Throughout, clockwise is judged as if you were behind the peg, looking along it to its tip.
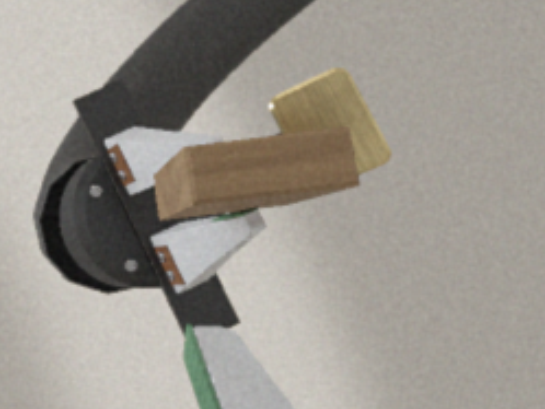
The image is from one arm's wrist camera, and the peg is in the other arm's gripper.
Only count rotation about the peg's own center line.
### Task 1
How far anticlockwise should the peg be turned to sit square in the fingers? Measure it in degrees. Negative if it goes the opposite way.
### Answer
-18
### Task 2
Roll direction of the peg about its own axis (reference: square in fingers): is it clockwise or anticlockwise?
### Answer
anticlockwise
